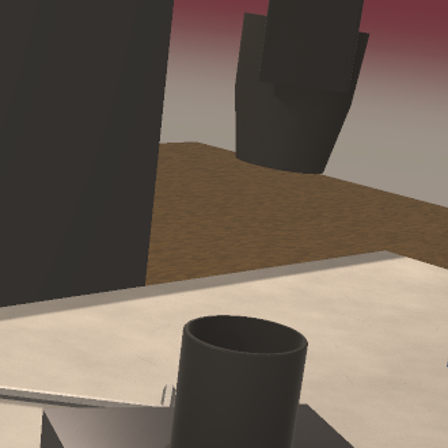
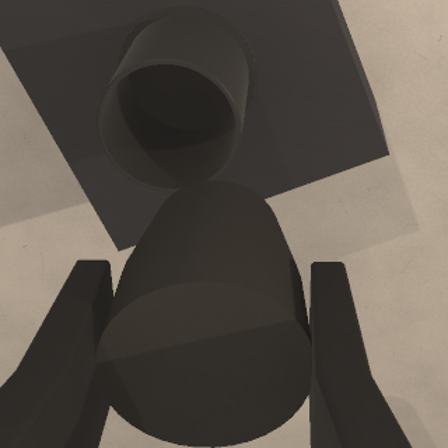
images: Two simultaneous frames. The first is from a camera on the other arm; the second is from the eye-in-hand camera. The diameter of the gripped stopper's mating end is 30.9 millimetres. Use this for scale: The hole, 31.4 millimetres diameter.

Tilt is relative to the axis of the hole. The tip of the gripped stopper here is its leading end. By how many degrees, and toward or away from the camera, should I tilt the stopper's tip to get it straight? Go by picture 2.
3 degrees, away from the camera.
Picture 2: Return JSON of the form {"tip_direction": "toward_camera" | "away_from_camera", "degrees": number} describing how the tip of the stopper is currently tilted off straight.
{"tip_direction": "toward_camera", "degrees": 3}
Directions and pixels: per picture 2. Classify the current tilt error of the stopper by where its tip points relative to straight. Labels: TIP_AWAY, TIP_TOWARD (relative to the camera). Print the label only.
TIP_TOWARD
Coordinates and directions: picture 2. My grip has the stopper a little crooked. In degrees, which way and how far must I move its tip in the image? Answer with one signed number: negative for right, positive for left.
-3°
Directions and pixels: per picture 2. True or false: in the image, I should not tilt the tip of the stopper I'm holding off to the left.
True
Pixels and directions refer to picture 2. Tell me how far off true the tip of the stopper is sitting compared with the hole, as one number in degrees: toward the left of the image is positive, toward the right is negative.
3°
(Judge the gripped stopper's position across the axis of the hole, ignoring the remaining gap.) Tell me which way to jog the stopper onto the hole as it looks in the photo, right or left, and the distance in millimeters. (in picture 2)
Left, 14.8 millimeters
